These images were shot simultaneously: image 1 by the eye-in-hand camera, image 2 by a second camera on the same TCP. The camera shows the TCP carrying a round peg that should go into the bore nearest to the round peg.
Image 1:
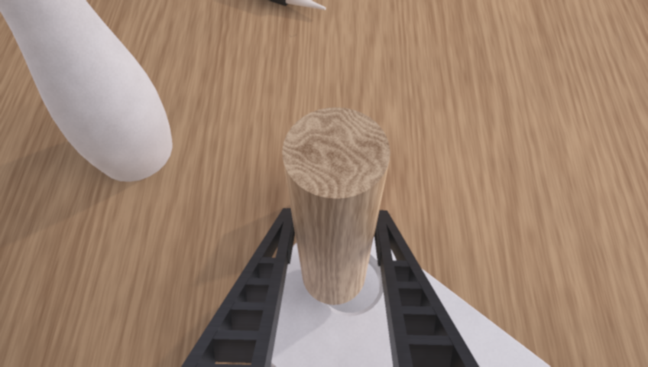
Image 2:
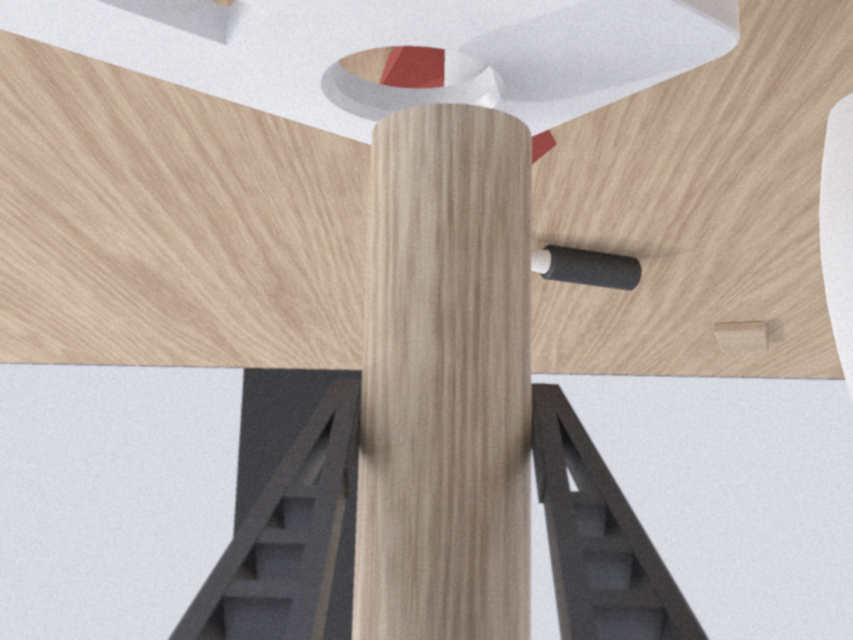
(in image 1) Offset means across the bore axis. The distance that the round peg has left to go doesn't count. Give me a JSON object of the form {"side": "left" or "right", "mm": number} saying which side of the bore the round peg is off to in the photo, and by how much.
{"side": "left", "mm": 6.0}
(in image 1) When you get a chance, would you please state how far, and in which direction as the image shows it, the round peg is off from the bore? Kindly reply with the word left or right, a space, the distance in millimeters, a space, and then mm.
left 6.0 mm
